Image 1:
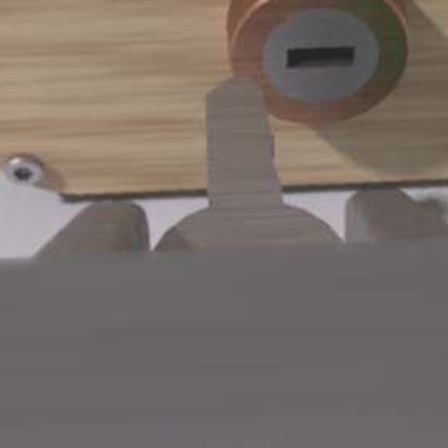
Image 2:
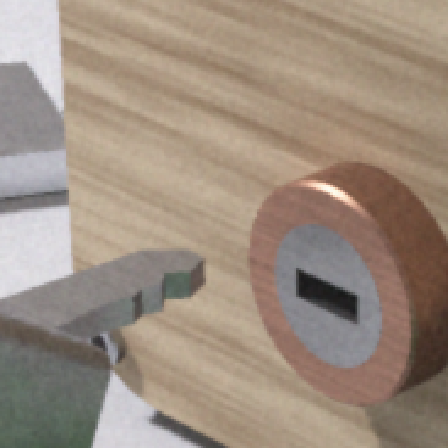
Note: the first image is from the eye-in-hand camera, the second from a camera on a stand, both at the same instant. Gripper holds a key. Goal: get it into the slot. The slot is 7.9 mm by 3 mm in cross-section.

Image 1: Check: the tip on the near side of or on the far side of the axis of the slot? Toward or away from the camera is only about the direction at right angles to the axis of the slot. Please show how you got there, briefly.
Image 1: tip at (239, 86), slot at (320, 57)
Image 2: tip at (196, 266), slot at (327, 296)
Let g be the gap along the axis, d the offset away from image 1's camera, and s the offset to the right in image 1
s ≈ -9.5 mm
In image 1 it looks 1.9 mm out along the axis: 0.63 g + 0.78 d + 0.04 s = 1.9
In image 2 it looks -7.1 mm across the axis (down is positive): 0.86 d + 0.51 s = -7.1
Solving: g = 6.9 mm, d = -2.6 mm
Final answer: near side
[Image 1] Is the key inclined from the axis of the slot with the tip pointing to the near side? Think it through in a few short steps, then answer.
Tip at (239, 86)
20 mm back along its center line: (246, 211)
If it were straight, that would be at (248, 215)
The difference has a component of 4.1 px to the near side
At about 6.96 px/mm, that's 4.1 / 6.96 = 0.6 mm
Its back end leans asin(0.6 / 20) = 2° that way, so its tip points to the far side
Final answer: no
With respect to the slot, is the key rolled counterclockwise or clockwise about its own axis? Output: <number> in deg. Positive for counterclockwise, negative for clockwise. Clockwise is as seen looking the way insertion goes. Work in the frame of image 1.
1
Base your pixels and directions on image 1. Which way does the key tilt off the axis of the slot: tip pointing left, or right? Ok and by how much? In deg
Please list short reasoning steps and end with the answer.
Tip at (239, 86)
20 mm back along its center line: (246, 211)
If it were straight, that would be at (248, 215)
The difference has a component of 1.9 px left
At about 9.91 px/mm, that's 1.9 / 9.91 = 0.2 mm
Its back end leans asin(0.2 / 20) = 1° that way, so its tip points right
Final answer: right, 1°
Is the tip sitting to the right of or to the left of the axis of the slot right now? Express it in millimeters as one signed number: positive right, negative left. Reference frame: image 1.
-9.5
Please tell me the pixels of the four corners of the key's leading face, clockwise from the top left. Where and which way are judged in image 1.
(229, 77), (249, 76), (250, 95), (230, 96)
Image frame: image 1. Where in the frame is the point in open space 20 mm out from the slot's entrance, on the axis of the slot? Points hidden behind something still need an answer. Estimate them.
(336, 177)
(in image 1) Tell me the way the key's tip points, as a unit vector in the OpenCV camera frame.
[-0.07, -0.76, 0.64]
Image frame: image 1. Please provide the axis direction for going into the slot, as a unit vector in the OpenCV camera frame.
[-0.08, -0.78, 0.62]
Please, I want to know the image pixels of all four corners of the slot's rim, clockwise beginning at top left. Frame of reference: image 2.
(296, 267), (359, 295), (359, 325), (296, 296)
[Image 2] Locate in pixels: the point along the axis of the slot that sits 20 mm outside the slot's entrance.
(158, 370)
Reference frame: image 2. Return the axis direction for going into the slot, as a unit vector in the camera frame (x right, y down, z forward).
[0.64, -0.36, 0.67]
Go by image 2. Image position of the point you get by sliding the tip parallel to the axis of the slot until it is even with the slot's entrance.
(252, 243)
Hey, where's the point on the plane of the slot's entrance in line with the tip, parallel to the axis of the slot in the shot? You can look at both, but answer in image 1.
(237, 47)
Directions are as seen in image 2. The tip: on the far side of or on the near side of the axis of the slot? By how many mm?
far side, 6.9 mm
